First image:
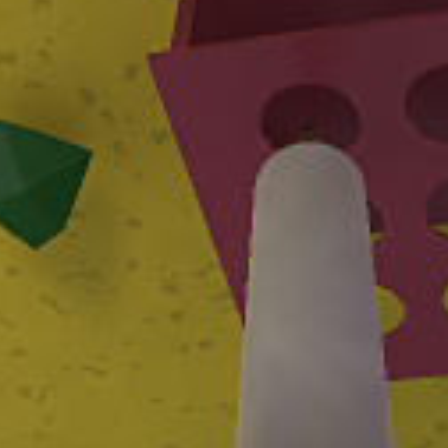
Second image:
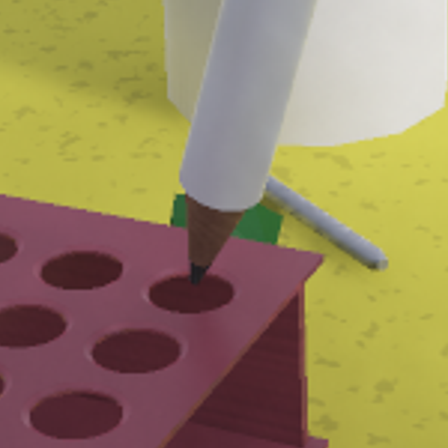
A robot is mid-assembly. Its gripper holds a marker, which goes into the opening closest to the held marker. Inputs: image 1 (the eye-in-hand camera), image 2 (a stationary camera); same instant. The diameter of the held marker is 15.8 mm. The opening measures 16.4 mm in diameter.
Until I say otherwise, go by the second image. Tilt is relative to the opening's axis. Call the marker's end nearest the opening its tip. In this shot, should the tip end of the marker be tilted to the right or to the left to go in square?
It should be tilted to the right.

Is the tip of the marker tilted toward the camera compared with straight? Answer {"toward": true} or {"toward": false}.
{"toward": false}

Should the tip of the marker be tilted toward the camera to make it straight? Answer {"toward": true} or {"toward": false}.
{"toward": true}
